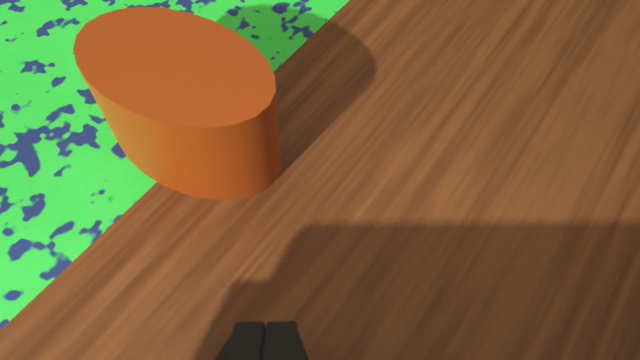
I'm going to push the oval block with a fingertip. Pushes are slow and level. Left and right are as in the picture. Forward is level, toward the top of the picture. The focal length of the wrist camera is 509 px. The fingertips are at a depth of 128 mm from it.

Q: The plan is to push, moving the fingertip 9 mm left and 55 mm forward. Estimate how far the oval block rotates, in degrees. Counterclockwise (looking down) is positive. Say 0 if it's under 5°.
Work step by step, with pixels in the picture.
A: The push goes from (266, 334) to (246, 153).
In the picture, it goes mostly up.
The center of mass is at (186, 106). Projected to the push's height, it's at (188, 114).
The push's line passes right of the center of mass.
Pushing up, right of the center of mass, turns it counterclockwise.
Answer: 7

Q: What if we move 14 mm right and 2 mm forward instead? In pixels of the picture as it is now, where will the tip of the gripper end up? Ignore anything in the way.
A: (321, 326)
